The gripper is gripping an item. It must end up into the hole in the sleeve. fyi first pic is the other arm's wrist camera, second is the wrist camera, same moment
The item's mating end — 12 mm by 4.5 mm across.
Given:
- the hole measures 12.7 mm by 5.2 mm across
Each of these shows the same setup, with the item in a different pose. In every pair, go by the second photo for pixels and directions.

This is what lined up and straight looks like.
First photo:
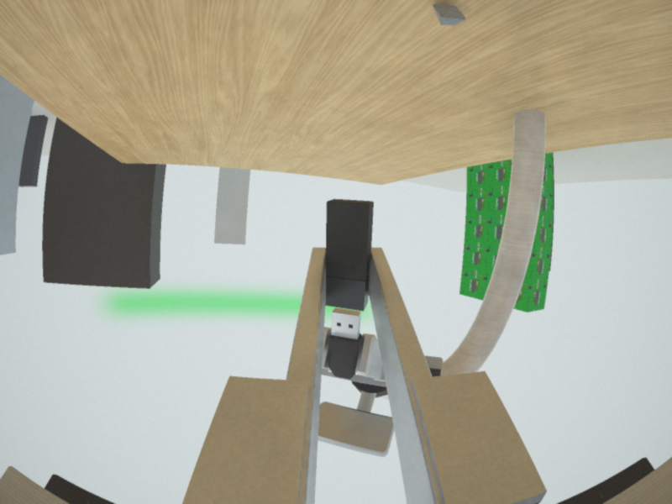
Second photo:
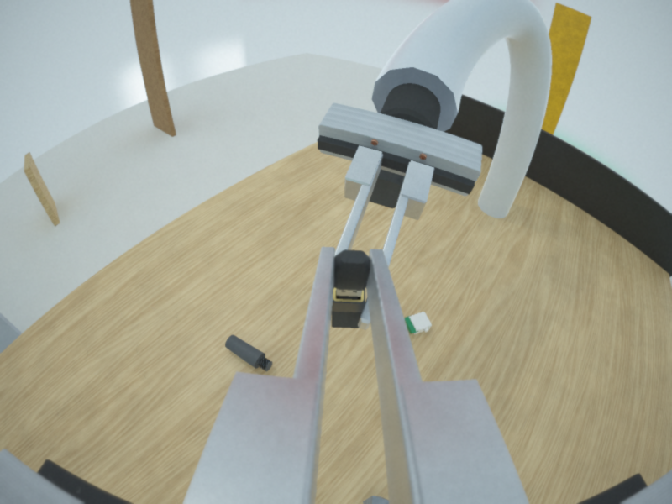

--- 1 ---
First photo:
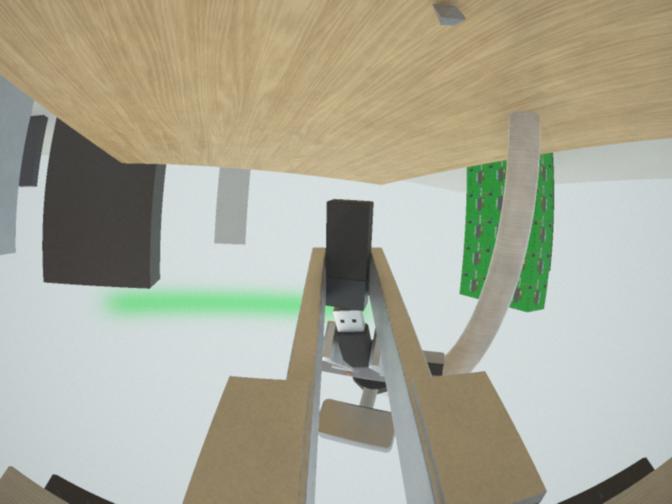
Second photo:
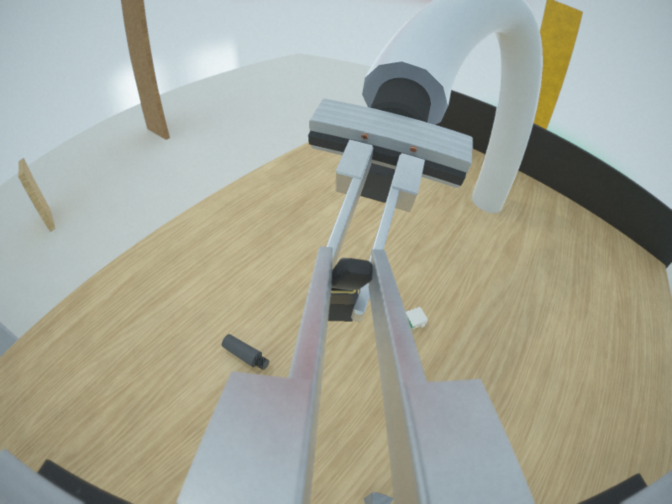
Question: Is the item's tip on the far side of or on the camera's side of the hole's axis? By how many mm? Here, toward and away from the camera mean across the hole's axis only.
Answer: far side, 0.1 mm
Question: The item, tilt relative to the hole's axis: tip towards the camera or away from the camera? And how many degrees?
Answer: away, 12°
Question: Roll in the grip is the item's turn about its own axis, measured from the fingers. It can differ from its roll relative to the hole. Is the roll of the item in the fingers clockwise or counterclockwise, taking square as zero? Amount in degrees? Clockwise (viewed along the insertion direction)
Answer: clockwise, 2°
